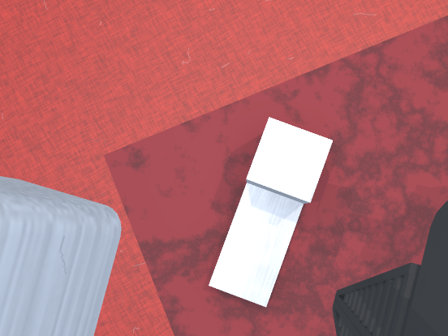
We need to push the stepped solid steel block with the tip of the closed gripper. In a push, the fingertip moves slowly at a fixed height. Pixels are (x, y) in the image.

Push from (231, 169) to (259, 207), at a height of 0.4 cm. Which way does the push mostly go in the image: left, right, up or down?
down

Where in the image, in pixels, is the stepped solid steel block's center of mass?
(278, 185)

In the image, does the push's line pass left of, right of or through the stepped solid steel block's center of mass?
Left of it

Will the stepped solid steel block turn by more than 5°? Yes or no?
Yes
